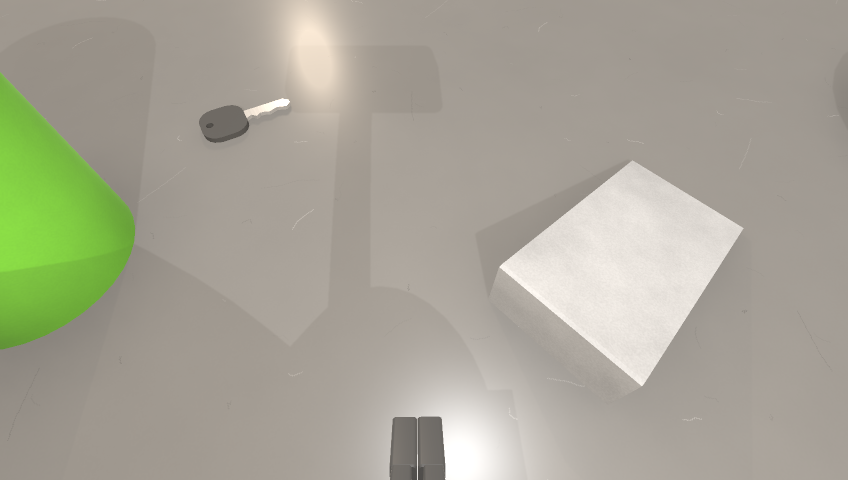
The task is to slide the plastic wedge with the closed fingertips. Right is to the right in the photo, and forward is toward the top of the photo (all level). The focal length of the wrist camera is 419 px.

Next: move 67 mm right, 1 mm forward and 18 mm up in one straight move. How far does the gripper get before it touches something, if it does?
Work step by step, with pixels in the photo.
Path of the gripper's tip: (417, 427) to (647, 411)
Height above the table: 15 mm to 34 mm
Nothing is in the way.
Answer: All the way

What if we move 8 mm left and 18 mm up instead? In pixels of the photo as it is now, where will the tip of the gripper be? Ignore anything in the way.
(390, 418)

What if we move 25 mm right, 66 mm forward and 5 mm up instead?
(481, 246)
